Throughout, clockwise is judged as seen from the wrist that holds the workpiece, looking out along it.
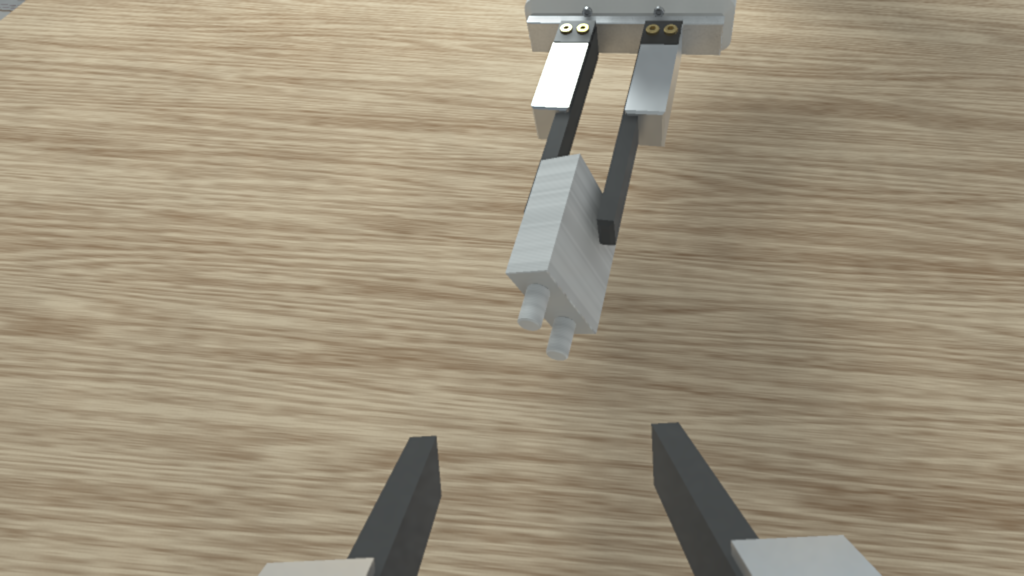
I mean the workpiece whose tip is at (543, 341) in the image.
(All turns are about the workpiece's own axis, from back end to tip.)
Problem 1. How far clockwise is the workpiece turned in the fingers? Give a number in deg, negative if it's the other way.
18
